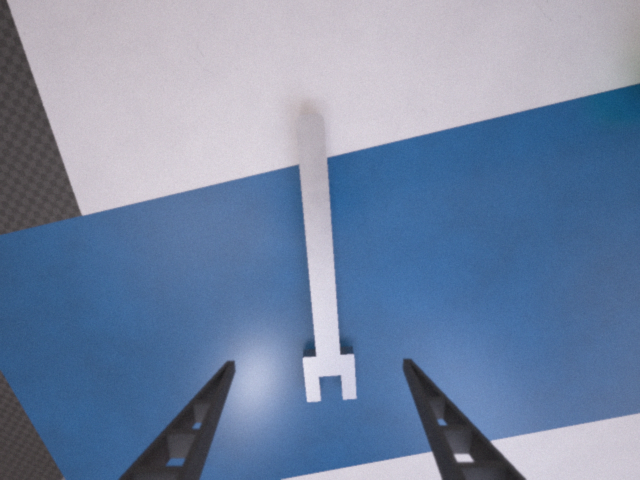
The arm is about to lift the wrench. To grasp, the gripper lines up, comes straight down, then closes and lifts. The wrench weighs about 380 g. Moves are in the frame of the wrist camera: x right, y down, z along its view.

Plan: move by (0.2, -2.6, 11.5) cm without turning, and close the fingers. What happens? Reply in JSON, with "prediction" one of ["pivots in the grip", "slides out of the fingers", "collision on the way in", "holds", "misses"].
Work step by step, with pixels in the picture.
Open fingertips: (279, 268) and (364, 267)
Their height above the table: 0.7 cm
Way in: clear.
The fingers overlap it by 0.4 cm from their tips.
Width at the pads: 1.8 cm
Once gripped, the pads press on it head-on.
Weight: about 380 g
Center of mass: (322, 285), 1.4 cm horizontally from the middle of where it's gripped
The pads can hold that.
Answer: {"prediction": "holds"}
